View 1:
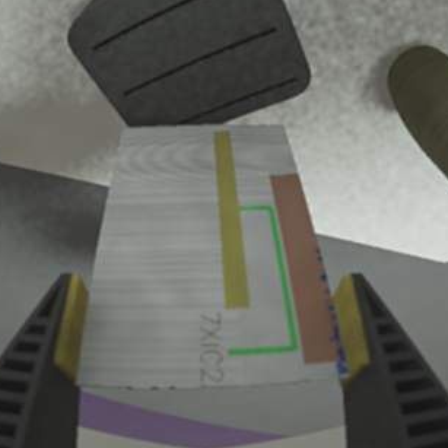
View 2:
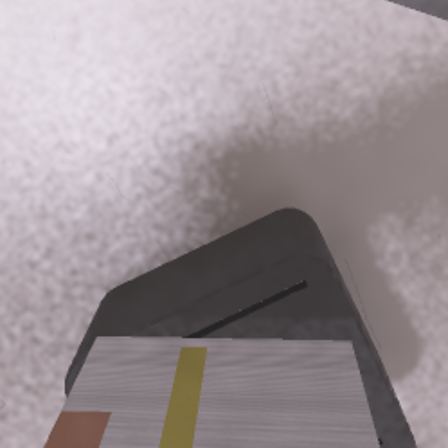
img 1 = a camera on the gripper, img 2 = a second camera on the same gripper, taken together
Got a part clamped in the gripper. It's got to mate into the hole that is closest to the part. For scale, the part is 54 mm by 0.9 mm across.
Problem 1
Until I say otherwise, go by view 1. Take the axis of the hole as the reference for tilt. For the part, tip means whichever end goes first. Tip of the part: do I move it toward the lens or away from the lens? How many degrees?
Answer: Toward the lens, 2°

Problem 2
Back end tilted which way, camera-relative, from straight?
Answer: Toward the camera.

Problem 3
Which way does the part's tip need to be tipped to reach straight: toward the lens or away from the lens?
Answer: Toward the lens, by 2°.

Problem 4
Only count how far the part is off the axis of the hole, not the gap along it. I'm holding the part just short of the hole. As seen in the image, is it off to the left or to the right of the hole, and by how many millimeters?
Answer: To the left, 6.1 mm

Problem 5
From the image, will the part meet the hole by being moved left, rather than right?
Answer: No

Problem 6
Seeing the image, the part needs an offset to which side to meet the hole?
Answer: The right

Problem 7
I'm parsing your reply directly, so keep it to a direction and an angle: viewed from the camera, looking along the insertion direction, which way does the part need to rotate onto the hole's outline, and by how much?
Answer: counterclockwise 25°

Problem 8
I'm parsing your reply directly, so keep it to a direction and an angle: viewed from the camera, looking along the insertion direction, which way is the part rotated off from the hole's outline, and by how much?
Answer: clockwise 25°

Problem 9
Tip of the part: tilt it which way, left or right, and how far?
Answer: 2° to the right

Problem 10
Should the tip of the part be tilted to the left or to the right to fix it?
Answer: The tip should be tilted to the right.

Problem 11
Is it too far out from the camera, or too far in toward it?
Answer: Too far out from the camera, 2.6 mm.
